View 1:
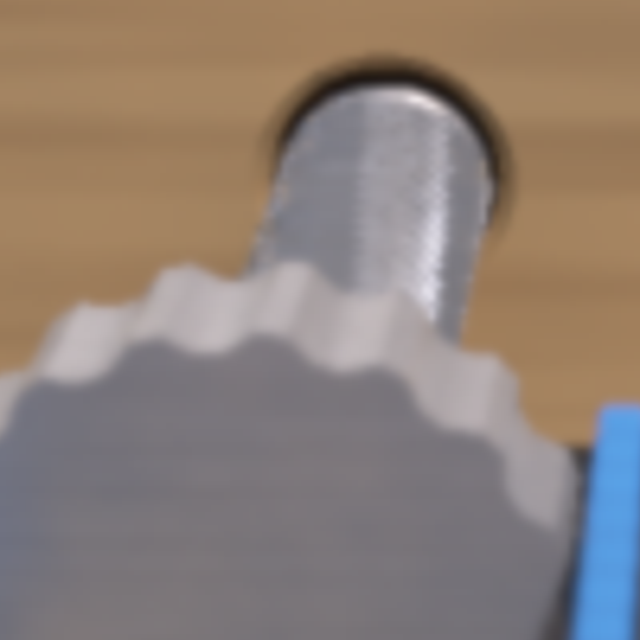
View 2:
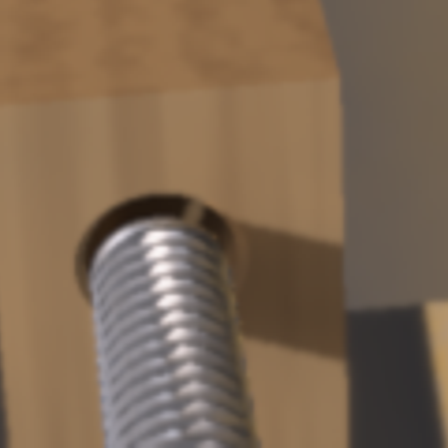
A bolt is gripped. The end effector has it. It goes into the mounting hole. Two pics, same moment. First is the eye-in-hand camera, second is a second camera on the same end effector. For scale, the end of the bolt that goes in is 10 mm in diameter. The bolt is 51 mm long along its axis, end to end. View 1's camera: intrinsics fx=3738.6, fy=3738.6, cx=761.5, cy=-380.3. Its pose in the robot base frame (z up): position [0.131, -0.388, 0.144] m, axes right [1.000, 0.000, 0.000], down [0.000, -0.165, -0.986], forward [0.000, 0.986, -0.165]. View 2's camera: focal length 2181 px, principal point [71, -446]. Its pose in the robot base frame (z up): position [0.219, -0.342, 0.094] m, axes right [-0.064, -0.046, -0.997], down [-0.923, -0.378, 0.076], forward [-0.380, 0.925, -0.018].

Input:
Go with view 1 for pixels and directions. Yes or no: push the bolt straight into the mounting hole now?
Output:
Yes. It's lined up and straight, so slide it straight in.
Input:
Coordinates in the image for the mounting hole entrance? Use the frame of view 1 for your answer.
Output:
[383, 182]
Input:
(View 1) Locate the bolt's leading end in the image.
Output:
[387, 185]
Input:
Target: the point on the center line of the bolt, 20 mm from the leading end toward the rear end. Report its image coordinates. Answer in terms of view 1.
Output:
[338, 338]
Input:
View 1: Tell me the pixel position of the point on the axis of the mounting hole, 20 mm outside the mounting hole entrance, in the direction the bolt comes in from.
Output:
[336, 331]
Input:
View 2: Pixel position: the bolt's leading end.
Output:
[159, 270]
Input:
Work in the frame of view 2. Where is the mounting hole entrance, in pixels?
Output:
[161, 262]
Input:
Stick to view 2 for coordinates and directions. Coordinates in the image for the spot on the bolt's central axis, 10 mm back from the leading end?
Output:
[172, 373]
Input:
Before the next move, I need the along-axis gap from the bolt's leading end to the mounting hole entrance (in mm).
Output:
1.1
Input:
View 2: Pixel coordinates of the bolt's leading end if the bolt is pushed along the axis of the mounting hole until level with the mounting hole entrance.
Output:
[158, 260]
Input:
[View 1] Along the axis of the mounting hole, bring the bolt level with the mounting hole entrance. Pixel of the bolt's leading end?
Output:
[389, 178]
